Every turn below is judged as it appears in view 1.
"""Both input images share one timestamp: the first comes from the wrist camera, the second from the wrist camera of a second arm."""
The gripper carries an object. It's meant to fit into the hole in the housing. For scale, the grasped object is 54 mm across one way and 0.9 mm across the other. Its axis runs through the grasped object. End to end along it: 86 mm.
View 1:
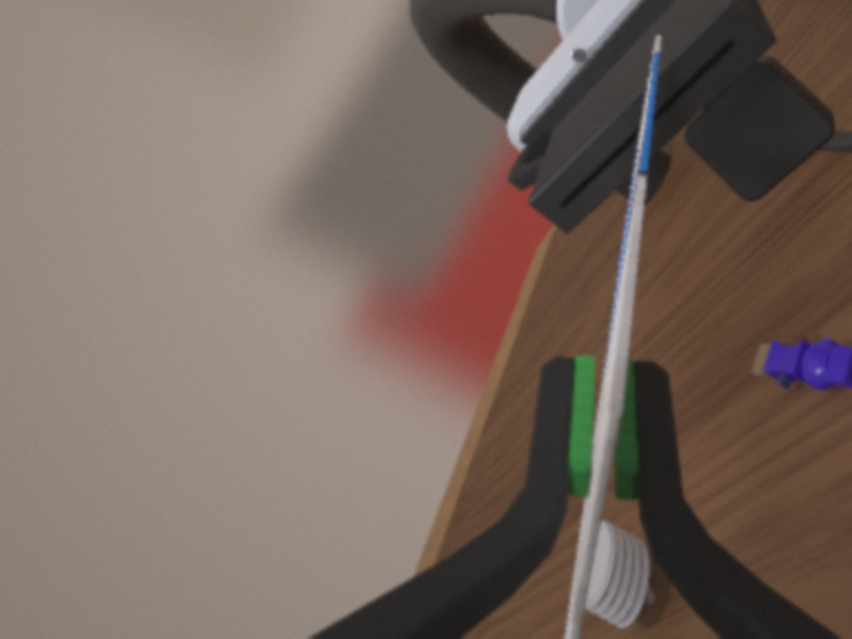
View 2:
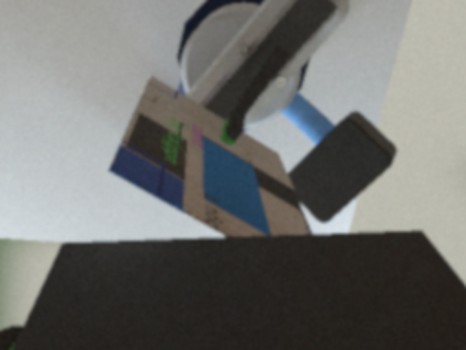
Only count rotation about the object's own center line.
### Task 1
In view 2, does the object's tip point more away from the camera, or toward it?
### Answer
toward
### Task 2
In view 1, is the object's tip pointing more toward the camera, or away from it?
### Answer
away
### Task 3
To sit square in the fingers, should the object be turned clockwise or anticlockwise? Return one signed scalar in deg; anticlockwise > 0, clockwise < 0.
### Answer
6
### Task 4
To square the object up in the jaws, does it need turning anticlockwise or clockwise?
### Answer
anticlockwise
